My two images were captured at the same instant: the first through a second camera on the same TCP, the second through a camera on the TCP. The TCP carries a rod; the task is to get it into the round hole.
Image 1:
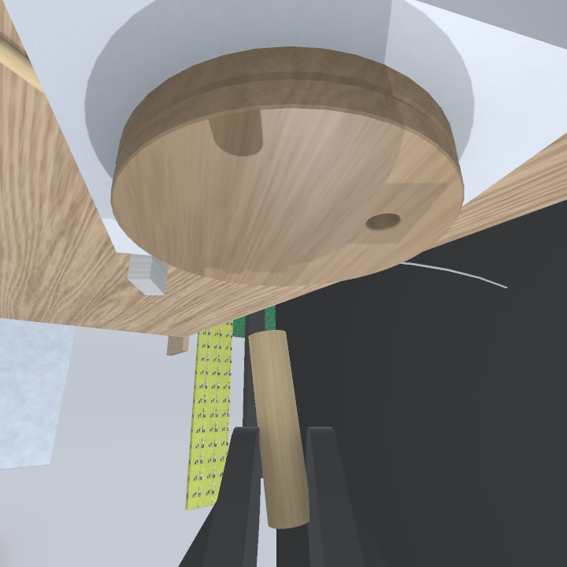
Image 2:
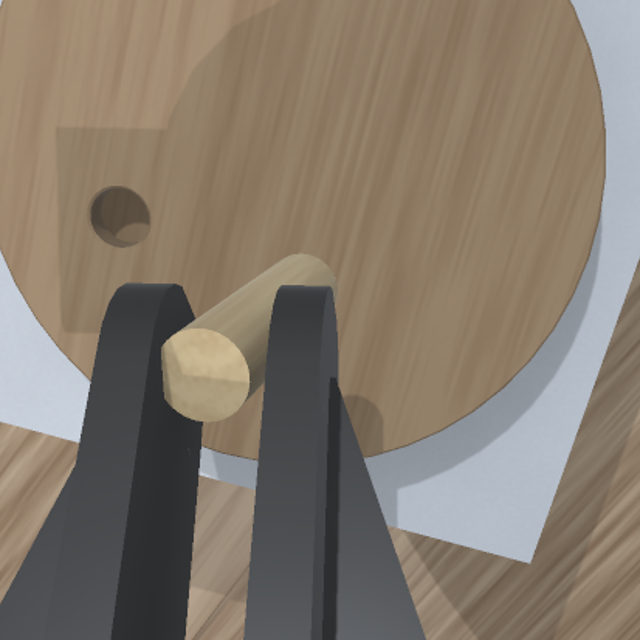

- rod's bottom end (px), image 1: (267, 334)
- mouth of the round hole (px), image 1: (383, 222)
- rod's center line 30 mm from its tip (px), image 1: (286, 492)
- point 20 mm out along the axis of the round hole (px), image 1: (392, 297)
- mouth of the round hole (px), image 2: (119, 218)
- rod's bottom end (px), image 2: (302, 288)
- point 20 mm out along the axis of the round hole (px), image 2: (71, 238)
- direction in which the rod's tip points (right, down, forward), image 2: [0.14, -0.33, 0.93]
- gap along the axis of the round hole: 29 mm
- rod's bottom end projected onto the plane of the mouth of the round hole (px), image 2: (327, 249)
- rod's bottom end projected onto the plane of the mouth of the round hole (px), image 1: (267, 215)

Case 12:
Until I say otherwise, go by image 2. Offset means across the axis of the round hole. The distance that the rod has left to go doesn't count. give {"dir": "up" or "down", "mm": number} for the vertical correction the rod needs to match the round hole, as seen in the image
{"dir": "up", "mm": 4}

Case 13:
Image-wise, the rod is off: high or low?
Low

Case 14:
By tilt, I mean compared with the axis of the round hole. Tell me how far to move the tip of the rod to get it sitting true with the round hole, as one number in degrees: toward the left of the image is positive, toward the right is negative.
7°

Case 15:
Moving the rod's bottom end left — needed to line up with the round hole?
yes

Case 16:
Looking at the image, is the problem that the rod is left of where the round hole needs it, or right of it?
It's right of it.

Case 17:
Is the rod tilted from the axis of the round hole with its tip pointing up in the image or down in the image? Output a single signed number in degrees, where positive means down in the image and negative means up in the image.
-1
